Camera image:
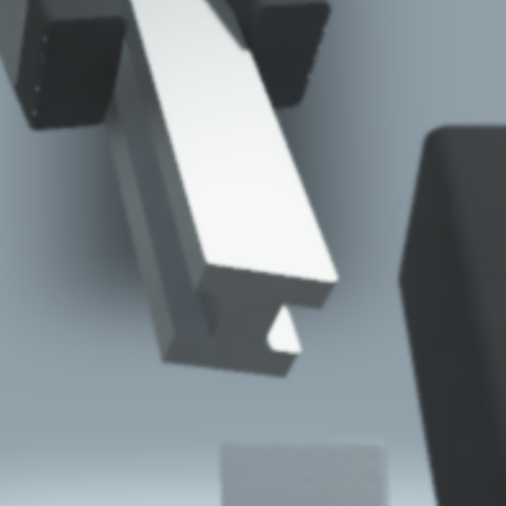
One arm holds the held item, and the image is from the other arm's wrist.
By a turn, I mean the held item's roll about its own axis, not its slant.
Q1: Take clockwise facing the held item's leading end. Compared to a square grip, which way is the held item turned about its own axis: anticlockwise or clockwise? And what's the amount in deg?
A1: 10° clockwise
